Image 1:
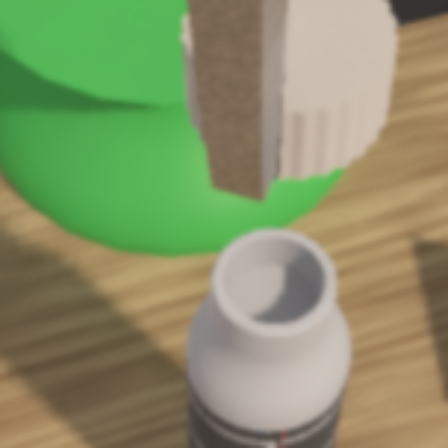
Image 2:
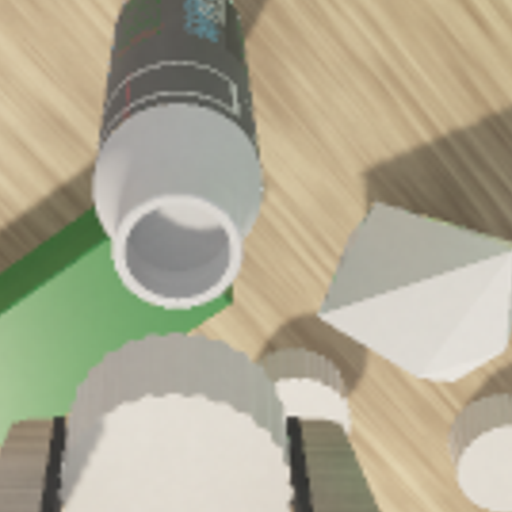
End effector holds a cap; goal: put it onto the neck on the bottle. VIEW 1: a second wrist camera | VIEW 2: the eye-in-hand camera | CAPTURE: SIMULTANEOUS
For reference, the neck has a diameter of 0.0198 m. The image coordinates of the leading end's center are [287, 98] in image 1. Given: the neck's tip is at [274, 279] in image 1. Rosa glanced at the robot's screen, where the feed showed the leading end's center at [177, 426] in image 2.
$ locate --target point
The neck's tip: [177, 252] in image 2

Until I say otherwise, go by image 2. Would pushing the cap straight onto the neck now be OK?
Yes. It's lined up and straight, so slide it straight on.
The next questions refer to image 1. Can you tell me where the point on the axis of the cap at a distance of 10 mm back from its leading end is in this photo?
[289, 46]
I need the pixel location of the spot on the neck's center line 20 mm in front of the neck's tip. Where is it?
[280, 207]
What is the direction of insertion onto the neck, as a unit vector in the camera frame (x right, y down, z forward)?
[-0.09, 0.58, 0.81]
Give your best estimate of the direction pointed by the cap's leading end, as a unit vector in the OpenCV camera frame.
[-0.06, 0.58, 0.81]
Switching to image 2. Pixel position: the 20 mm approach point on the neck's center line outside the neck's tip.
[177, 321]
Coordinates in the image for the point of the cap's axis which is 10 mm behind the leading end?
[176, 476]
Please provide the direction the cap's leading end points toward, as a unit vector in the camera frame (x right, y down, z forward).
[0.01, -0.38, 0.93]
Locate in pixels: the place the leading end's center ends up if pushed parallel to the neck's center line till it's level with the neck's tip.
[178, 250]
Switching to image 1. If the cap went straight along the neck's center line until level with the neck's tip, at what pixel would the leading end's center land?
[273, 279]
